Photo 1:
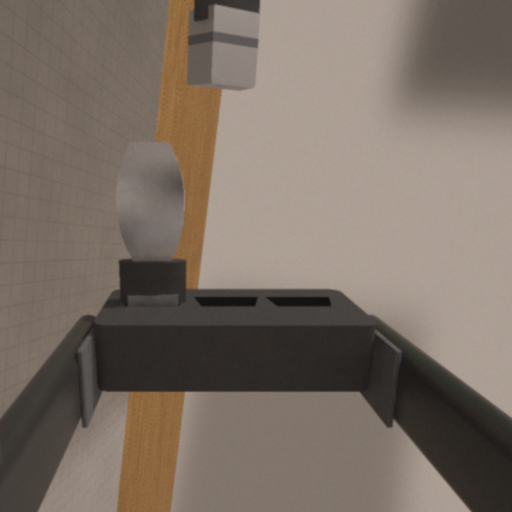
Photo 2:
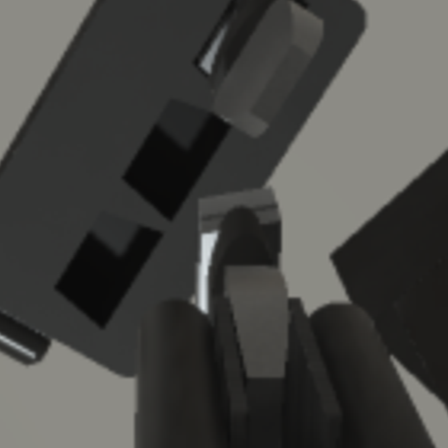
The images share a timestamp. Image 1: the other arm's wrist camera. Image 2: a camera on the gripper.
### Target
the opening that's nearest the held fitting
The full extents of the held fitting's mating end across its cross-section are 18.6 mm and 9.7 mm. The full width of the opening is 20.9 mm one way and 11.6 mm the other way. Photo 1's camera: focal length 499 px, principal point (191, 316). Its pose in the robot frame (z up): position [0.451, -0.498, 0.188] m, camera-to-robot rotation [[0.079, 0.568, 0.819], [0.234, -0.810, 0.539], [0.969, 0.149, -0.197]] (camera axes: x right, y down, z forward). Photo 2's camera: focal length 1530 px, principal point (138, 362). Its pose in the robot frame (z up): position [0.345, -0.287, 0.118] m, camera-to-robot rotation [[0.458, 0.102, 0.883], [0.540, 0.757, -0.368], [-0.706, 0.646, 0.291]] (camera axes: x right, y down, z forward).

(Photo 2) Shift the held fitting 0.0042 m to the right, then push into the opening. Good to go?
Not yet. That move goes the wrong way. Swing the held fitting's rear end 3° to the right, pivoting on its tip. Turn it 31° clockwise, as seen from its rear end. Move the held fitting 0.0042 m to the left. Then guide it straight in.
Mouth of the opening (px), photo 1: (227, 301)
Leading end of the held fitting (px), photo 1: (223, 87)
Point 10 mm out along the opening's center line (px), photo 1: (227, 269)
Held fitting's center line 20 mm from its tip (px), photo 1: (228, 6)
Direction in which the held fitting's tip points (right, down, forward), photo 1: [-0.03, 0.95, 0.32]
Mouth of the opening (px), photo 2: (174, 155)
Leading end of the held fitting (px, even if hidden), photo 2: (232, 251)
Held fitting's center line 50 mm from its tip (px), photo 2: (255, 385)
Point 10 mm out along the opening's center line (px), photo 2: (177, 167)
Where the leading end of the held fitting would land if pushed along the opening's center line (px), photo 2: (198, 157)
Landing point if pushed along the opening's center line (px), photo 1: (220, 298)
